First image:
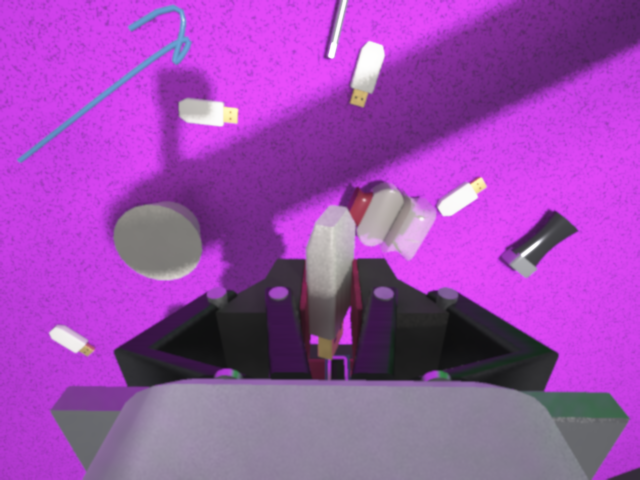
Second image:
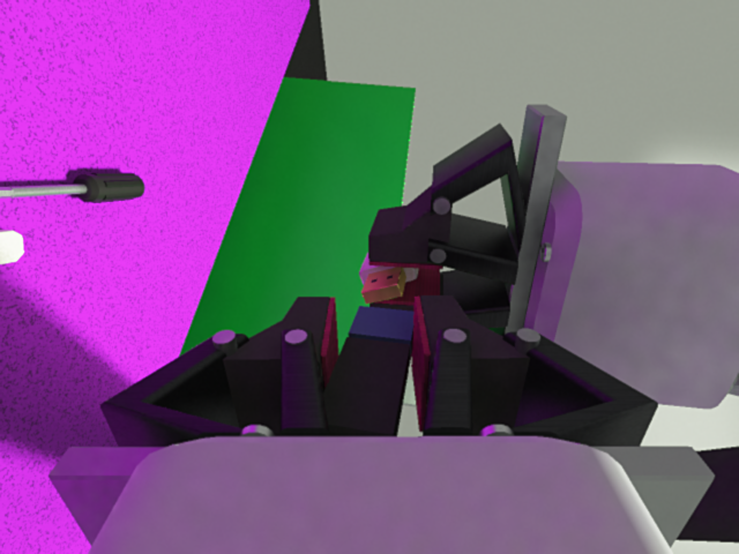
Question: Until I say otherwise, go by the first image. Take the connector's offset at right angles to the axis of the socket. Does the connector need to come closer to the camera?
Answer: Yes.
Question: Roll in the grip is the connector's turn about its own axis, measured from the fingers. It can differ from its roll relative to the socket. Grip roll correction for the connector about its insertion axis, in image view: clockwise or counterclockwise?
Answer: counterclockwise
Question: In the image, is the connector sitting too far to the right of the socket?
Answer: No
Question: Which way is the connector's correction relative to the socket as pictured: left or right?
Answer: Right
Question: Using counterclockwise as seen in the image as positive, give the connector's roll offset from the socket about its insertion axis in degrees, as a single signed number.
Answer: -20
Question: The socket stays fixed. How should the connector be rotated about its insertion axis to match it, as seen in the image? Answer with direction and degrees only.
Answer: counterclockwise 20 degrees
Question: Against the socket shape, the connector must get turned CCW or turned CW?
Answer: CCW
